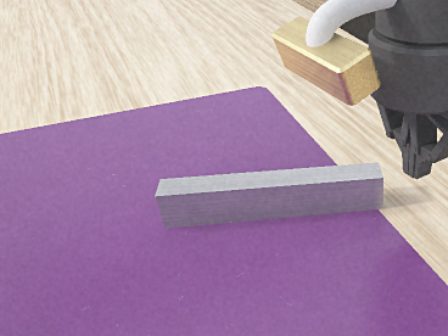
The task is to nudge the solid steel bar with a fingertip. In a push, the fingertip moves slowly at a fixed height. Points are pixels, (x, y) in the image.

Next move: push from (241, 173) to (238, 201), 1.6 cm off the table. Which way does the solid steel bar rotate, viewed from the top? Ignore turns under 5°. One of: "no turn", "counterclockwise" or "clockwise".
counterclockwise
